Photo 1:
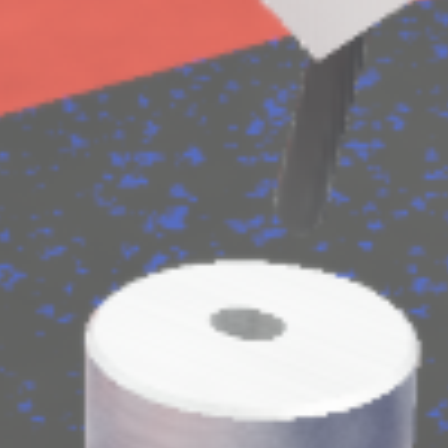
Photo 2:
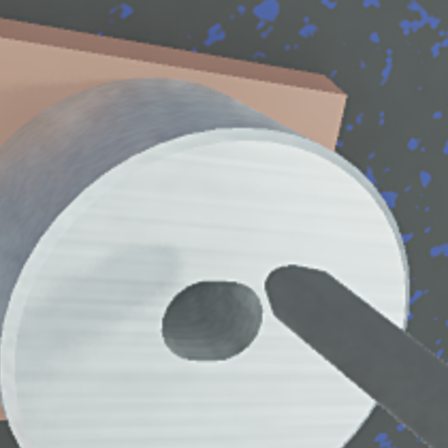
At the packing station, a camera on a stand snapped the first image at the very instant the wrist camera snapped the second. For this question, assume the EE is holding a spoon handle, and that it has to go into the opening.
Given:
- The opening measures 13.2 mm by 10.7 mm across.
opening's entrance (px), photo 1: (247, 324)
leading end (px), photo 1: (294, 226)
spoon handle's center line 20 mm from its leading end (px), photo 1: (316, 136)
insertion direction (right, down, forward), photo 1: [-0.10, 0.84, 0.53]
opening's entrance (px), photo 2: (213, 321)
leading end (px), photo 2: (282, 279)
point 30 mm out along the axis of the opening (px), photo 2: (302, 414)
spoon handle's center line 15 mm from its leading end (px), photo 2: (361, 342)
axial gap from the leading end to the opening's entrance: 14.4 mm
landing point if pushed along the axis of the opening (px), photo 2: (241, 245)
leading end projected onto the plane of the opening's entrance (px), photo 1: (291, 305)

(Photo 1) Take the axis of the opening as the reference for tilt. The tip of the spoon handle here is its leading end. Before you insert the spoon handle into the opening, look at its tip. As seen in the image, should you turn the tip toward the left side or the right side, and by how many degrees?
The right side, 9 degrees

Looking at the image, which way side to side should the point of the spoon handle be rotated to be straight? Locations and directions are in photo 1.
Right

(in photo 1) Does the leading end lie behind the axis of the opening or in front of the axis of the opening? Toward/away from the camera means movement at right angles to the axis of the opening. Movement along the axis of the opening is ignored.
behind

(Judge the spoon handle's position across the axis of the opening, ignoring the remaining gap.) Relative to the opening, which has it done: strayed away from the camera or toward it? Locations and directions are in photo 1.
away

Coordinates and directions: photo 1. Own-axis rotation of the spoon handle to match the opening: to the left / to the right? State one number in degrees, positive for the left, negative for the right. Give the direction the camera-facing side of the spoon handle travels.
6

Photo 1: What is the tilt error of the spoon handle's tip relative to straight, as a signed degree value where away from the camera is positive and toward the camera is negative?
+19°

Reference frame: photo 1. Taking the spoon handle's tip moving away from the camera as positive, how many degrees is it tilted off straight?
19°

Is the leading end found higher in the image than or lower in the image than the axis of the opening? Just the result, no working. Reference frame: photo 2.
higher

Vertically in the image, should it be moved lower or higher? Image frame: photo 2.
Lower

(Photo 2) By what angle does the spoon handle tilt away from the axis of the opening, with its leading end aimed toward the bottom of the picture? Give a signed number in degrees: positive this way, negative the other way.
-14
